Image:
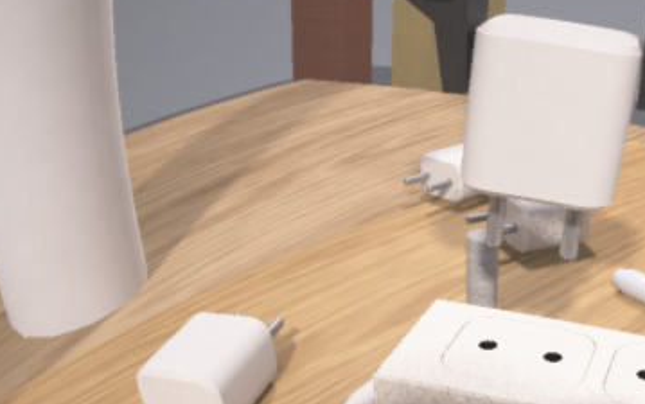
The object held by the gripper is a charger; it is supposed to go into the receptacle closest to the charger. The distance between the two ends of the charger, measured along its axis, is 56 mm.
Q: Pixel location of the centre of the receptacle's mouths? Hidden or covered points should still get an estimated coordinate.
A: (520, 350)
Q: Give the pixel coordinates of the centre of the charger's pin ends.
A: (530, 249)
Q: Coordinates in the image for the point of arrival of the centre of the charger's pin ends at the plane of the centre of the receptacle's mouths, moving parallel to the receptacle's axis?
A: (524, 358)
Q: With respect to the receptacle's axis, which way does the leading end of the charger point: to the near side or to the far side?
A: Far side
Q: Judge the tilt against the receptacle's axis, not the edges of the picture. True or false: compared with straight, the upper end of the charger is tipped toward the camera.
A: True
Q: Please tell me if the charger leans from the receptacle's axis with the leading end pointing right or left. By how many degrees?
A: 4° left
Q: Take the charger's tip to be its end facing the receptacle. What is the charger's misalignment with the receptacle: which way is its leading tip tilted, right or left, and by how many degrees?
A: Left, 4 degrees
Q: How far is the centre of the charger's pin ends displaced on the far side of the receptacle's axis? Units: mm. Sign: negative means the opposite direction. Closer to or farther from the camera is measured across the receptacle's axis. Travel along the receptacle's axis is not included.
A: -3.9
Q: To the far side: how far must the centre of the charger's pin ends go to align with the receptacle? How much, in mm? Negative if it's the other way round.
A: 3.9
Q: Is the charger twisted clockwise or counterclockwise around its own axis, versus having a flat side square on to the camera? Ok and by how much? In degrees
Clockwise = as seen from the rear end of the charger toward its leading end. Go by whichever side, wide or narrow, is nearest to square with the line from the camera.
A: 7° clockwise
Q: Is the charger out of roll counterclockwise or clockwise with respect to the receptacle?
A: Counterclockwise
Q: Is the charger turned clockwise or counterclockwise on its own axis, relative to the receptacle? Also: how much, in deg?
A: 7° counterclockwise
